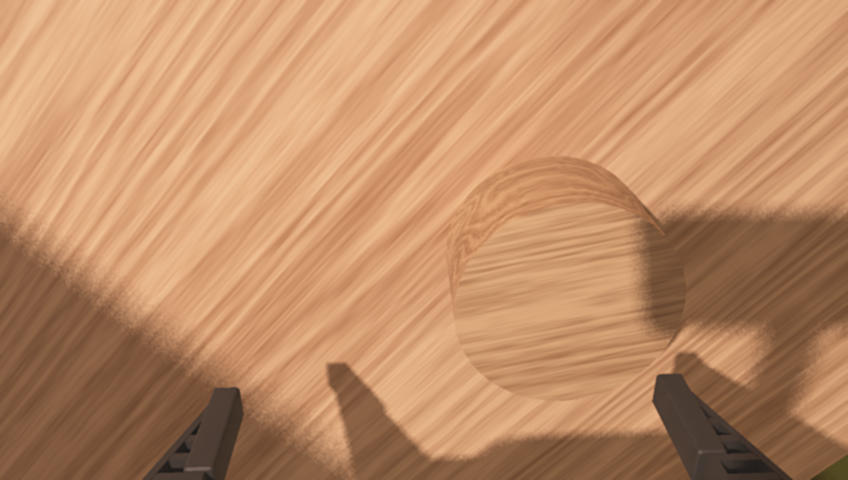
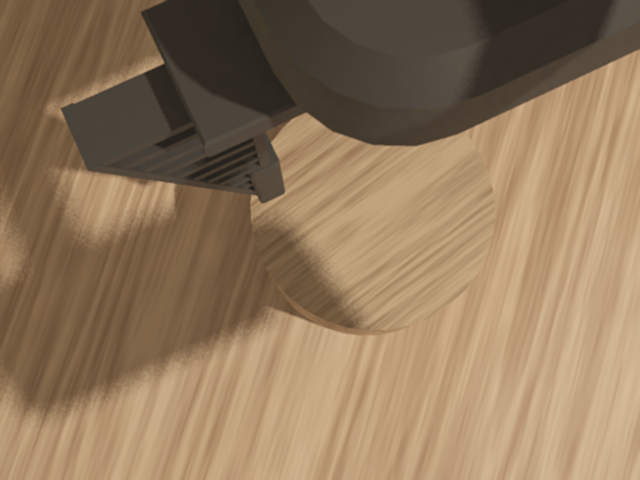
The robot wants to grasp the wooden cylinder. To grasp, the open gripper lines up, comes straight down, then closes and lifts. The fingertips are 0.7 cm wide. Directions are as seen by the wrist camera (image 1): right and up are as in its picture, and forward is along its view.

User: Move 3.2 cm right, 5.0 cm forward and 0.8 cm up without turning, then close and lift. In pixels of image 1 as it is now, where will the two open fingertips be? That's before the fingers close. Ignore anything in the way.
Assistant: (378, 341) and (700, 331)

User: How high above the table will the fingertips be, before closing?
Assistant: 0.6 cm

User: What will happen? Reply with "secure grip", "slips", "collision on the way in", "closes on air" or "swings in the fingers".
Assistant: slips
